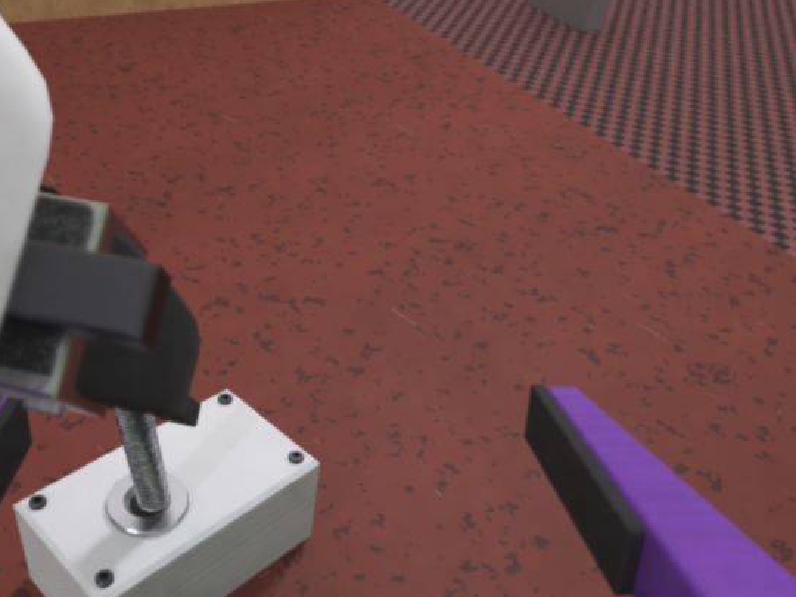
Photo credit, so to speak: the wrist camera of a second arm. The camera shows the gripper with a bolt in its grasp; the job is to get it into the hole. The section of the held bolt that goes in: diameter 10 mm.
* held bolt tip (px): (153, 498)
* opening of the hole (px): (147, 499)
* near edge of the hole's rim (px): (148, 513)
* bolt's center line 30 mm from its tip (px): (137, 429)
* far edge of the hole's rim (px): (146, 485)
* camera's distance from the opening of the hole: 24.9 cm
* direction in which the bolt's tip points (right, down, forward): [0.05, 0.72, 0.70]
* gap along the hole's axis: 3.3 mm
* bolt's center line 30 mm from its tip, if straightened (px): (148, 424)
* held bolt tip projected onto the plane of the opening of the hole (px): (154, 506)
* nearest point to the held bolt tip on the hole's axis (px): (146, 492)

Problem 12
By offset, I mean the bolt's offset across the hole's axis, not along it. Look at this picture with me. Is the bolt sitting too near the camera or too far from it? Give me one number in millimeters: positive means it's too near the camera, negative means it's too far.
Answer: +2.7 mm

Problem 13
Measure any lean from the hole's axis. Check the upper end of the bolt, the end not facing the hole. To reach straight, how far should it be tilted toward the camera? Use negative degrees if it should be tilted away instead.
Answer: -2°

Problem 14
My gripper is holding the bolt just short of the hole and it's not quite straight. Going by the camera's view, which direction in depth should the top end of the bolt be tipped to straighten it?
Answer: Away from the camera

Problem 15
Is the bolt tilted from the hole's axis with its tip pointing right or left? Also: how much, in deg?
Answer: right, 6 degrees
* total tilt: 6 degrees
